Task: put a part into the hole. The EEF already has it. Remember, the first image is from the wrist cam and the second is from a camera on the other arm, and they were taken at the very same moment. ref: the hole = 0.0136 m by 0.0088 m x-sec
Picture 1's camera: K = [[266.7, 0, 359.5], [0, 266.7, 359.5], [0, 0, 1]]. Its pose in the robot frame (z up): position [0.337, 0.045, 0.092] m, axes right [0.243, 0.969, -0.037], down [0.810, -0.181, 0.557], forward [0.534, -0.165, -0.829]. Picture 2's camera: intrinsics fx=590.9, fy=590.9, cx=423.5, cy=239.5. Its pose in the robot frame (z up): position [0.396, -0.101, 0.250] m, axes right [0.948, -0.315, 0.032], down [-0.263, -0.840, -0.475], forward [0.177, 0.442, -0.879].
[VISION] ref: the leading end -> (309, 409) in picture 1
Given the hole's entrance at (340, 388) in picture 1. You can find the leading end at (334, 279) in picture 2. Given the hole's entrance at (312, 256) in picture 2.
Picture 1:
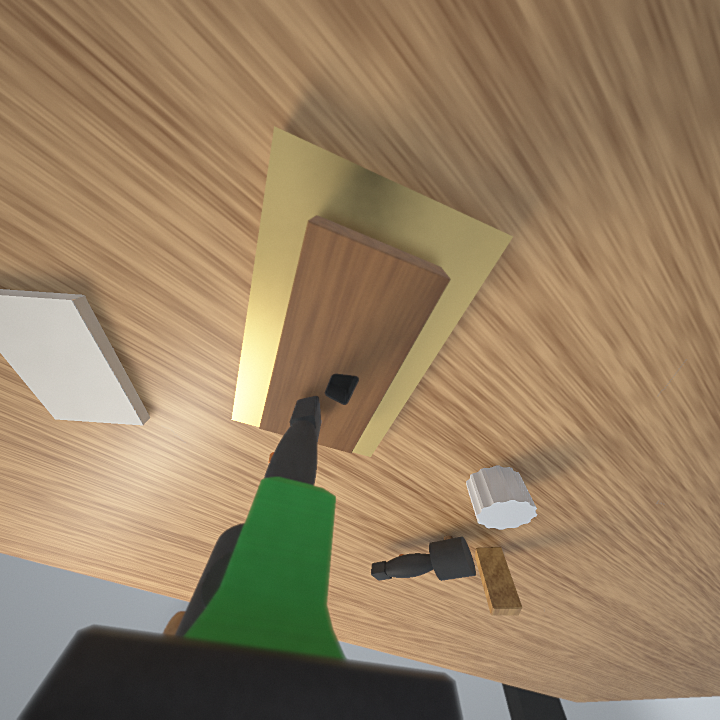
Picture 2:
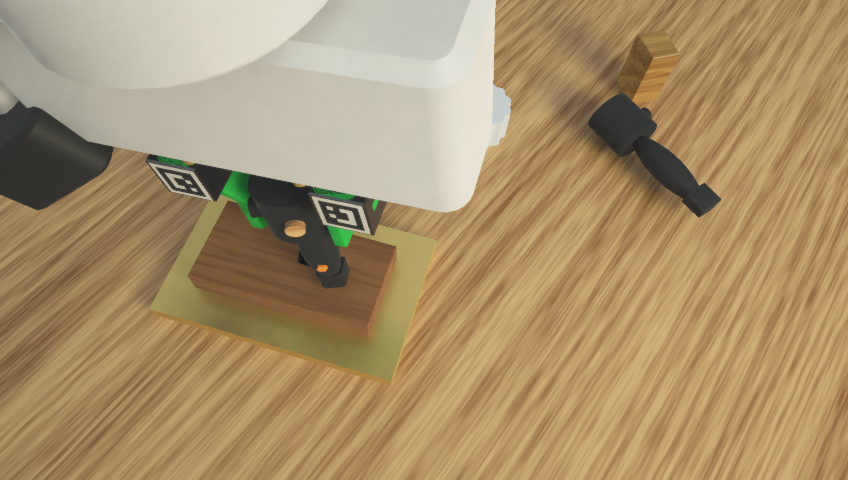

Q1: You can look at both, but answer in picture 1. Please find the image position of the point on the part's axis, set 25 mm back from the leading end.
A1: (294, 464)
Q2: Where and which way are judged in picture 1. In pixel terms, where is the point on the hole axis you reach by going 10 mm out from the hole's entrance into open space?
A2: (337, 408)
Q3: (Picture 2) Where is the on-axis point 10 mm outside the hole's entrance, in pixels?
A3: (309, 245)
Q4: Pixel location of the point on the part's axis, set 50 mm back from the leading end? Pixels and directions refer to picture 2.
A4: (304, 215)
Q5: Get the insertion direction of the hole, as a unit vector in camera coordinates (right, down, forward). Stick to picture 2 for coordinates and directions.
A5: [-0.03, 0.48, 0.88]
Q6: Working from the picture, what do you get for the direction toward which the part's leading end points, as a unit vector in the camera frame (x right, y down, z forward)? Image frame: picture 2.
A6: [0.08, 0.50, 0.86]
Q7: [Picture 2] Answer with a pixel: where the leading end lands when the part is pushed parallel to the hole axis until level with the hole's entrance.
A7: (335, 280)
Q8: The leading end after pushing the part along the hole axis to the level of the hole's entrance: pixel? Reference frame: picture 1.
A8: (309, 407)
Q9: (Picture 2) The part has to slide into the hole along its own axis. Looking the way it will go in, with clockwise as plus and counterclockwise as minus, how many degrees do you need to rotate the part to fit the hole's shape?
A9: +21°
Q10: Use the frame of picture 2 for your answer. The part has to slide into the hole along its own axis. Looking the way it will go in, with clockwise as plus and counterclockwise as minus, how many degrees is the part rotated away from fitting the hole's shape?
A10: -21°
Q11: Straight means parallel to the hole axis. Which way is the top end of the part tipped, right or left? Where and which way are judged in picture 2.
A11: It's tipped left.
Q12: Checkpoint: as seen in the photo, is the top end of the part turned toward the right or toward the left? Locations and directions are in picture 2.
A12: left
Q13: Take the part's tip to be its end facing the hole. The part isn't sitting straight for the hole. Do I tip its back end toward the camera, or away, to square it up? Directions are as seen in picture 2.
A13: Toward
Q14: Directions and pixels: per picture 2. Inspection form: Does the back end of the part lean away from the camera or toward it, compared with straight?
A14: The back end leans 4° away from the camera.
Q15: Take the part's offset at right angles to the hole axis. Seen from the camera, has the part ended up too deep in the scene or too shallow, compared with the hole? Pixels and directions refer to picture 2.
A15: Too shallow
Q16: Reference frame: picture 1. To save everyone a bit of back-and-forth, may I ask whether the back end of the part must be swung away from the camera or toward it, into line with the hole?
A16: Away
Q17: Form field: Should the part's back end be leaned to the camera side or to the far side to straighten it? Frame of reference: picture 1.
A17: The back end should be leaned 7° to the far side.
